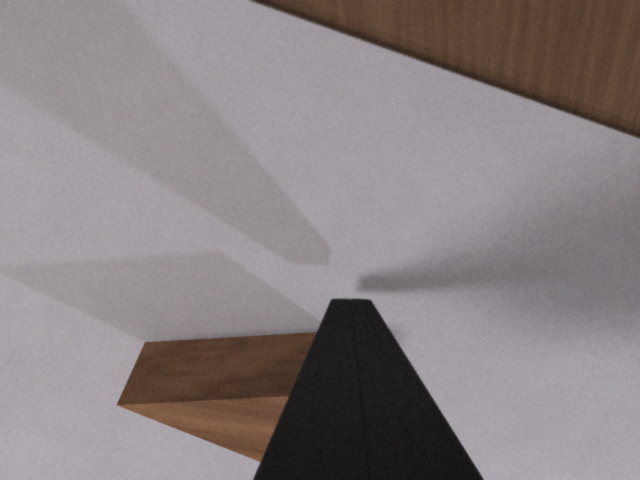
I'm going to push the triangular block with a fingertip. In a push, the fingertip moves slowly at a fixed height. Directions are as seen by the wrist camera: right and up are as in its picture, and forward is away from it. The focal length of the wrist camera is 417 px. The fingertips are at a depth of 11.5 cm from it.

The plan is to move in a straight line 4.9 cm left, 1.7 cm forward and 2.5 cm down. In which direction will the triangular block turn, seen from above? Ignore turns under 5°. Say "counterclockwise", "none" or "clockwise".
counterclockwise

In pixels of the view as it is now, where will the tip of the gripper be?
(192, 375)
